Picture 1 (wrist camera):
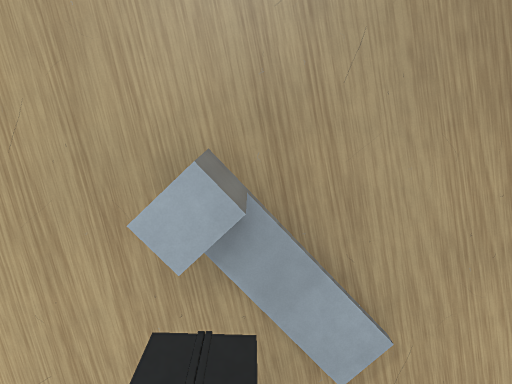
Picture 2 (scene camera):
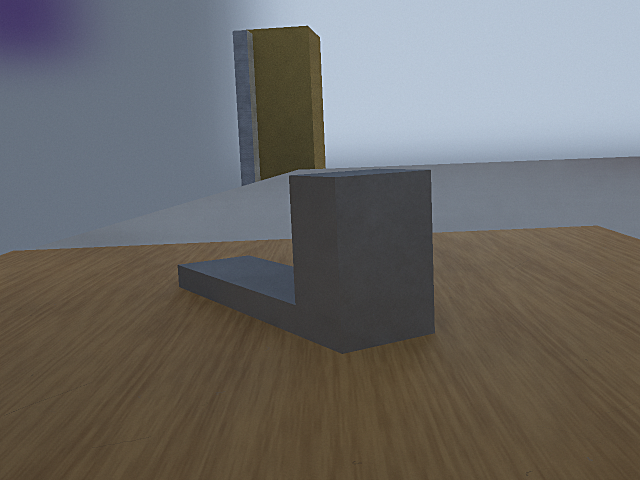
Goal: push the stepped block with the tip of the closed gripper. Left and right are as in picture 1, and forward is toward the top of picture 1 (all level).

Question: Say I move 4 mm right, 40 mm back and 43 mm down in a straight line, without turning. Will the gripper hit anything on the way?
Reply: No.
